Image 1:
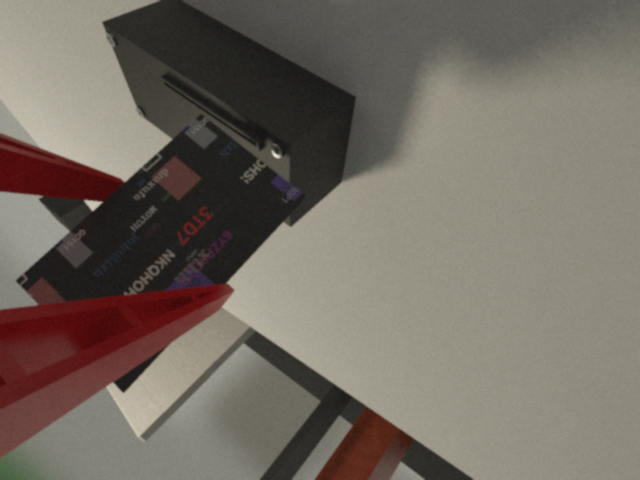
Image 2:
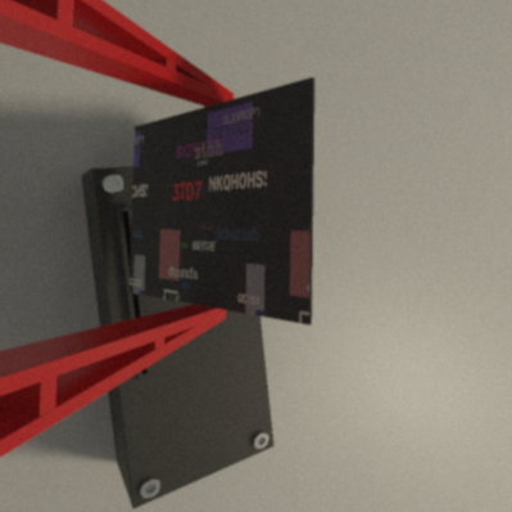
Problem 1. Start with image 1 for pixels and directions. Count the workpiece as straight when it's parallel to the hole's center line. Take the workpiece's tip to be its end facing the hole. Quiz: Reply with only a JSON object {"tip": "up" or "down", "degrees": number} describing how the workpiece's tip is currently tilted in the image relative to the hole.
{"tip": "up", "degrees": 10}
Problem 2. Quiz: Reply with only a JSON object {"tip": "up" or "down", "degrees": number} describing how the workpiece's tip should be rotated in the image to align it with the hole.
{"tip": "down", "degrees": 10}
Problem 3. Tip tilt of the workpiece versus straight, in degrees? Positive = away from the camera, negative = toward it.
-11°
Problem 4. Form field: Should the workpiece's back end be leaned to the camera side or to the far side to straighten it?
The back end should be leaned 11° to the camera side.
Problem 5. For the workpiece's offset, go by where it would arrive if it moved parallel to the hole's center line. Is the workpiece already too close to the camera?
Yes
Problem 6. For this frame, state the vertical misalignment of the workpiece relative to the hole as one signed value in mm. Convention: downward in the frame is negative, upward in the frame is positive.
-21.3 mm
